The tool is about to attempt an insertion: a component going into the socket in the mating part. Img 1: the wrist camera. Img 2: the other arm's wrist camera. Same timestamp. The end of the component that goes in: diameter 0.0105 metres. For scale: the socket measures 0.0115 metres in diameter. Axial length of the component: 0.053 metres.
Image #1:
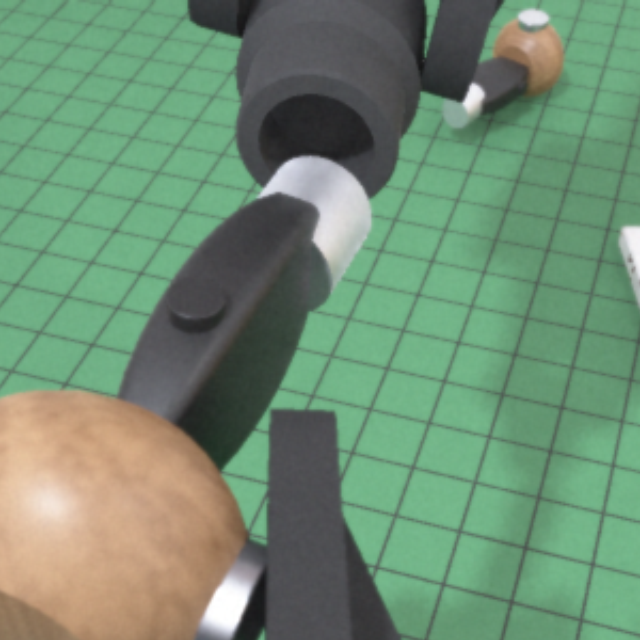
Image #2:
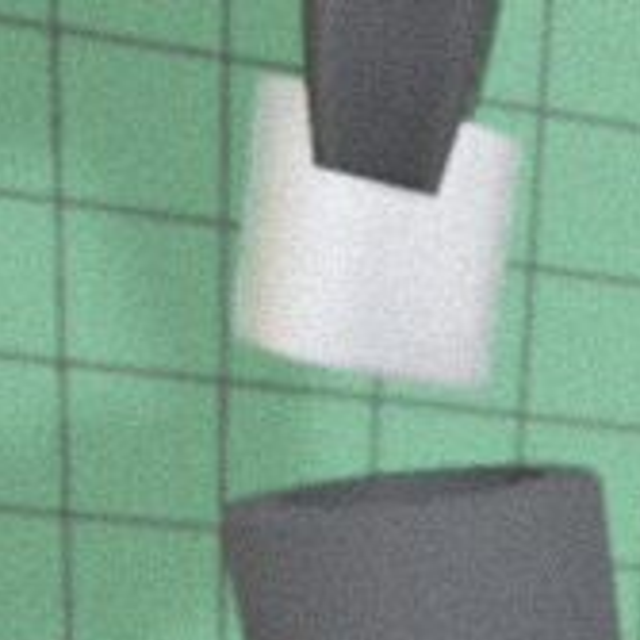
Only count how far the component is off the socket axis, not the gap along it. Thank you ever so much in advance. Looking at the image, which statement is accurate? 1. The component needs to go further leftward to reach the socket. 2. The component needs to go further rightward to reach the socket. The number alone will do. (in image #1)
1

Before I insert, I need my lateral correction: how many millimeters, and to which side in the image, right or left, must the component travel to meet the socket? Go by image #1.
1.6 mm, left

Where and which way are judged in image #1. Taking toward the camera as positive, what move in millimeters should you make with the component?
2.3 mm

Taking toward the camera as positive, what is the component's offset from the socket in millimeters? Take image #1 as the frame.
-2.3 mm

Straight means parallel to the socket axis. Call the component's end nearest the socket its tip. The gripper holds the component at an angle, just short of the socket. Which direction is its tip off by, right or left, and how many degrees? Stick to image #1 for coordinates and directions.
Right, 17 degrees
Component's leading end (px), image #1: (323, 202)
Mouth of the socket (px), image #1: (316, 147)
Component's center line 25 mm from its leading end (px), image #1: (205, 374)
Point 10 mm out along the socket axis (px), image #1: (303, 214)
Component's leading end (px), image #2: (361, 362)
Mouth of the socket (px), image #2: (412, 485)
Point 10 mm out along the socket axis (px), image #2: (371, 236)
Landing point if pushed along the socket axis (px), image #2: (382, 483)
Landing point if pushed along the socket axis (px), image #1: (329, 169)
